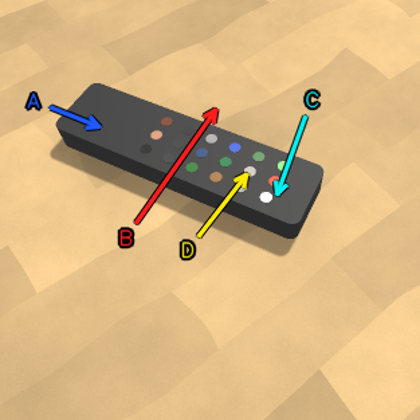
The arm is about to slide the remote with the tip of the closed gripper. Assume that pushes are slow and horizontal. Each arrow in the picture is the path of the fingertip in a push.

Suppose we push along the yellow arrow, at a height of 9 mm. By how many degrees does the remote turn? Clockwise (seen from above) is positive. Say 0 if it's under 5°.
-23

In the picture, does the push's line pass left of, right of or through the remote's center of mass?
Right of it

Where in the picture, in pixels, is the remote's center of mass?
[186, 155]

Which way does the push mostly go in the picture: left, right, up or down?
up
